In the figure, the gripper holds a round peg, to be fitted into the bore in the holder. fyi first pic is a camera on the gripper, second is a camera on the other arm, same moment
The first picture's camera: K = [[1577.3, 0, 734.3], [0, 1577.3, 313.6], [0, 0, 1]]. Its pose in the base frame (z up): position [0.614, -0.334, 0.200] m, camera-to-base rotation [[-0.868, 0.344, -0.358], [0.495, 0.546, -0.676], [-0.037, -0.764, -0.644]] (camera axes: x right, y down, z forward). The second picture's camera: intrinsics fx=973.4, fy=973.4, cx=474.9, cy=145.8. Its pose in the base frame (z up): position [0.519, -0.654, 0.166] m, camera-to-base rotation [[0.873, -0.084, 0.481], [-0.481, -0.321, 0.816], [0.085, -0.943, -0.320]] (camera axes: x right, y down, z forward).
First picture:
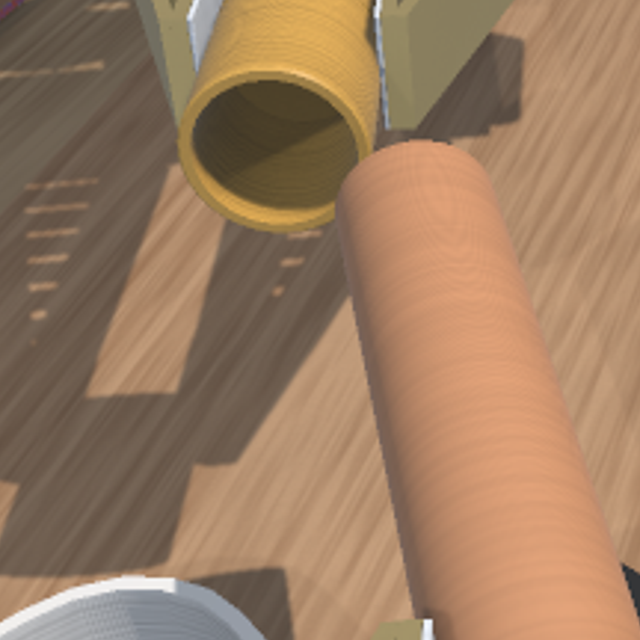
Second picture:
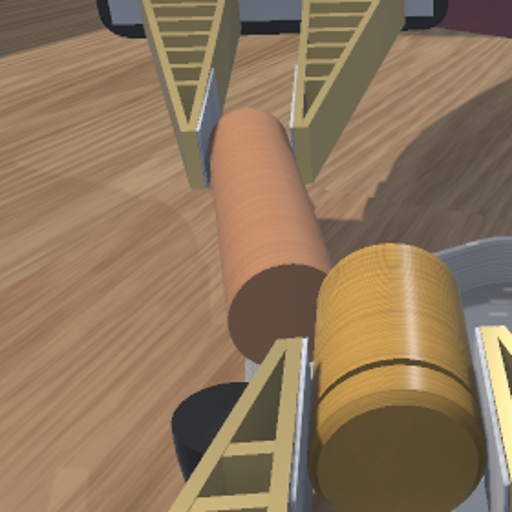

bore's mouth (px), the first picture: (275, 154)
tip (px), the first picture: (416, 208)
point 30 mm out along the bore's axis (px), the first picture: (247, 274)
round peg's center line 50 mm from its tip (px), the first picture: (484, 465)
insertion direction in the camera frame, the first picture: [-0.13, -0.56, 0.82]
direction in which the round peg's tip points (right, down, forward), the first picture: [-0.30, -0.61, 0.73]
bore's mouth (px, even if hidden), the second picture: (389, 304)
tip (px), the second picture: (288, 317)
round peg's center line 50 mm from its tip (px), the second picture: (263, 211)
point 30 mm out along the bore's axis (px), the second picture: (385, 220)
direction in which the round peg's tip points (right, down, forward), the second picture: [0.28, 0.32, -0.90]
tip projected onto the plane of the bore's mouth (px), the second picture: (286, 336)
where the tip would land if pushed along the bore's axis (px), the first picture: (417, 186)

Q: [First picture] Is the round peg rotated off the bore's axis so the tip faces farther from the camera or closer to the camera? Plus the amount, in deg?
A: closer, 3°

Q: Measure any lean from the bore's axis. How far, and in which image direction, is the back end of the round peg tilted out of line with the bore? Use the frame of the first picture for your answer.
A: 11° to the right

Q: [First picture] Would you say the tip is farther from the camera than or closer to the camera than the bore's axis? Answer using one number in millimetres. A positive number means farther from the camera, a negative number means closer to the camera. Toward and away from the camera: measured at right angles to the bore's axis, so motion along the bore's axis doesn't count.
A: 1

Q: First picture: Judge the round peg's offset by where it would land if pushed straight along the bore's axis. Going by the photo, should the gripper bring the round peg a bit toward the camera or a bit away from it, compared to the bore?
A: A bit toward the camera, 1 mm.

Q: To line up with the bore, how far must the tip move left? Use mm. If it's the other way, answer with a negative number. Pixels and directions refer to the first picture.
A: 19

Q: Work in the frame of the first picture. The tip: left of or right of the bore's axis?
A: right

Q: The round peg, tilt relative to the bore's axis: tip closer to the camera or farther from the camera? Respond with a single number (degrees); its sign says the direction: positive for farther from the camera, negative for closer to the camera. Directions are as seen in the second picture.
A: -6
